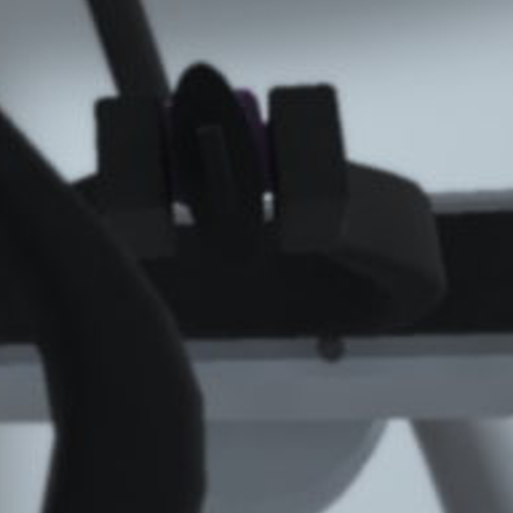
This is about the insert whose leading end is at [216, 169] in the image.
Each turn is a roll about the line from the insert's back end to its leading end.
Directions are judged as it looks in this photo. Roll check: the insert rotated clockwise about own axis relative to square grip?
no
